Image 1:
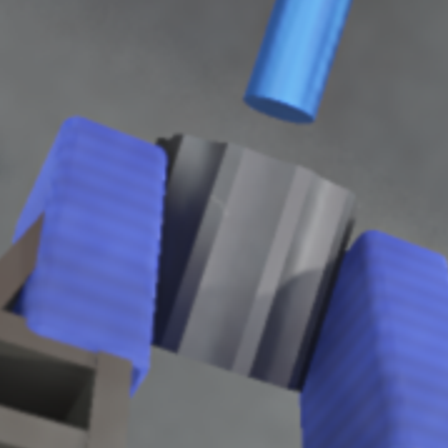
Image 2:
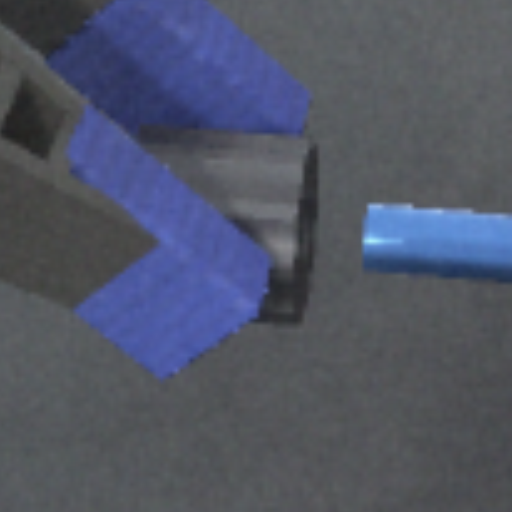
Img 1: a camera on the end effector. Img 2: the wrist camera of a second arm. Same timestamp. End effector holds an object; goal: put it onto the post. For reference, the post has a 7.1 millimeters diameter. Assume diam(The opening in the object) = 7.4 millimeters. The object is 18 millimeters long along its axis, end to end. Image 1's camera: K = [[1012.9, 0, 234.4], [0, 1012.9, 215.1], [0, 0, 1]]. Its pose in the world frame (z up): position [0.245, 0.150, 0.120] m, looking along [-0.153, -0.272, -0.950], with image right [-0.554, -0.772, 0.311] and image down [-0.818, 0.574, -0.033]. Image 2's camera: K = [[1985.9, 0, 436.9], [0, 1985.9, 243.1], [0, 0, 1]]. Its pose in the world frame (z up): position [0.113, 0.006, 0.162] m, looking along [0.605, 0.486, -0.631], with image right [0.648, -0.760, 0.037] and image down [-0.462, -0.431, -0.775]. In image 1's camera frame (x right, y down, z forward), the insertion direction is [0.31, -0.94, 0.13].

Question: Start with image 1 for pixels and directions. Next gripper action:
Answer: It's lined up and straight, so guide it straight on.
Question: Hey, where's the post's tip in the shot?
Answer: [278, 110]
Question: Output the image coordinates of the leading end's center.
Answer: [258, 173]
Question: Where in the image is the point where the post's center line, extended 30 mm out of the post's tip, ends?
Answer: [180, 414]
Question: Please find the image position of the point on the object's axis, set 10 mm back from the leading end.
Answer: [225, 273]
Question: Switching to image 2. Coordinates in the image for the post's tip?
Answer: [367, 237]
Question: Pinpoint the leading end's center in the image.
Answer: [306, 232]
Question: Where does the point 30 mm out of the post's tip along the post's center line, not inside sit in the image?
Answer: [87, 214]
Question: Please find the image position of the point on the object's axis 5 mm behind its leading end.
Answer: [259, 228]
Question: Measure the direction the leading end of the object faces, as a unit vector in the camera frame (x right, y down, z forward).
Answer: [1.00, 0.08, -0.05]
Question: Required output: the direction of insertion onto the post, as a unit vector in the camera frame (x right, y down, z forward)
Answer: [1.00, 0.08, -0.04]
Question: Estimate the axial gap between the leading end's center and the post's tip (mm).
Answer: 6.4
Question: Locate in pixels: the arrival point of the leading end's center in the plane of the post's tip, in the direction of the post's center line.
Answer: [367, 237]
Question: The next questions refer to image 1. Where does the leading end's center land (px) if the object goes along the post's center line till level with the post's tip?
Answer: [278, 110]
